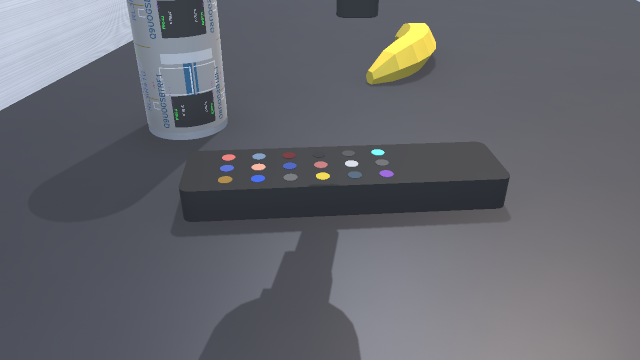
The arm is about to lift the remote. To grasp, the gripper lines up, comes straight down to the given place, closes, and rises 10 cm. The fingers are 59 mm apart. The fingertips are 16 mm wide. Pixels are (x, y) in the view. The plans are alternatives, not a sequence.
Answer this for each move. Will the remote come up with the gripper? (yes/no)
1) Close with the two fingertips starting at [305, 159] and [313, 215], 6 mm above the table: yes
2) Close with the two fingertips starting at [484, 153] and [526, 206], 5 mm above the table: no
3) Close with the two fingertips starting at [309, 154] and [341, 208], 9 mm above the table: yes
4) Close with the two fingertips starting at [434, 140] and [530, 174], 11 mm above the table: no
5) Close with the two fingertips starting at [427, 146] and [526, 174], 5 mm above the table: no
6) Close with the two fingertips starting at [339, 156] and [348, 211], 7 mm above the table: yes
